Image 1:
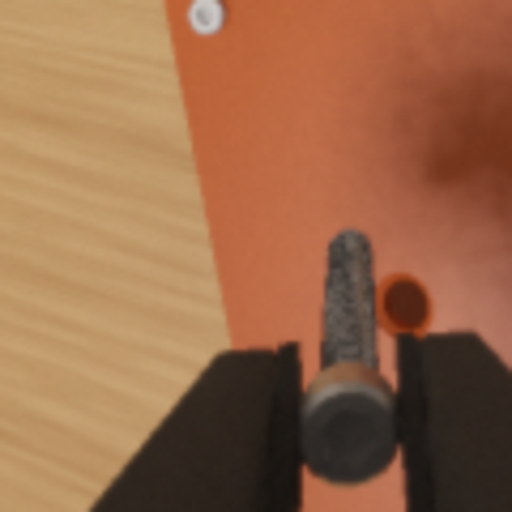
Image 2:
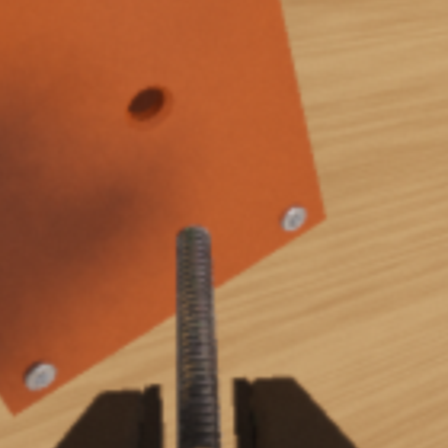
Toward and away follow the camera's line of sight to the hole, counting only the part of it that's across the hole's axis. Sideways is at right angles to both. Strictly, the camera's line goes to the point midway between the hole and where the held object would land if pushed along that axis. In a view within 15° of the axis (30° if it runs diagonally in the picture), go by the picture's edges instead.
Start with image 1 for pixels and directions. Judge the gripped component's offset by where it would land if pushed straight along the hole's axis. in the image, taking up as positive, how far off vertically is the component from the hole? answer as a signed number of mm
+8.3 mm

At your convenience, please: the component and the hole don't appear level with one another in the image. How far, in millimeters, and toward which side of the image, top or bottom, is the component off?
Toward the top, 8.3 mm

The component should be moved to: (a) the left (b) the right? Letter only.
a

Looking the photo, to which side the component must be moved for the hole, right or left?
Left

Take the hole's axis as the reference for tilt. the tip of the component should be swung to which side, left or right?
right

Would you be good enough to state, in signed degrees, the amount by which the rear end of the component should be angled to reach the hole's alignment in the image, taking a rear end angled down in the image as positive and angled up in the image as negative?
-5°
